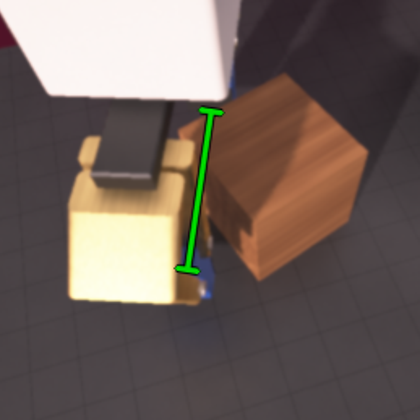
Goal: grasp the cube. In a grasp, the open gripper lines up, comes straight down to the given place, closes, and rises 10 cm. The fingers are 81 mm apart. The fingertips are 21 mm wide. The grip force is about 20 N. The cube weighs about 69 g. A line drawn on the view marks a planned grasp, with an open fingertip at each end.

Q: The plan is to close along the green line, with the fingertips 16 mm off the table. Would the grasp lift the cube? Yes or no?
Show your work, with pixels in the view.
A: Open fingertips: (187, 269) and (211, 111)
Way in: clear.
The fingers overlap it by 33 mm from their tips.
They meet a corner or a slope.
That's too steep for friction to hold.
Answer: No
